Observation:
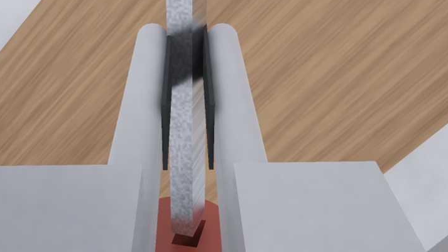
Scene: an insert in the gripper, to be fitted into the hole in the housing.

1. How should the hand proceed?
Roll the insert 5 deg counterclockwise, as seen from its rear end. Then guide it straight in.
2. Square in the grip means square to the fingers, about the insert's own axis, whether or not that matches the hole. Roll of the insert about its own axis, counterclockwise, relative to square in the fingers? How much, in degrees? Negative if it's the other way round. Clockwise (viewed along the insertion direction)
-19
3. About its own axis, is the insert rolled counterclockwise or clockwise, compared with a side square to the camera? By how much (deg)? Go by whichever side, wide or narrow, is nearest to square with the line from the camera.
19 deg clockwise
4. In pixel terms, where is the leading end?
[188, 222]
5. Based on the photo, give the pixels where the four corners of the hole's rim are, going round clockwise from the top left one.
[182, 216], [206, 220], [196, 247], [171, 243]
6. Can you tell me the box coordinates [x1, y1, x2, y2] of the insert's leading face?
[171, 208, 204, 236]
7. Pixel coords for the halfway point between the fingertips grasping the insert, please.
[187, 48]
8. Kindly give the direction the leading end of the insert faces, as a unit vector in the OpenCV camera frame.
[-0.02, 0.91, 0.42]
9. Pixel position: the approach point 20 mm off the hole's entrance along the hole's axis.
[188, 167]
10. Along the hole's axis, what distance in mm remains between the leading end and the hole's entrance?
2.7 mm
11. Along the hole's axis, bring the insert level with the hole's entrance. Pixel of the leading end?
[188, 230]
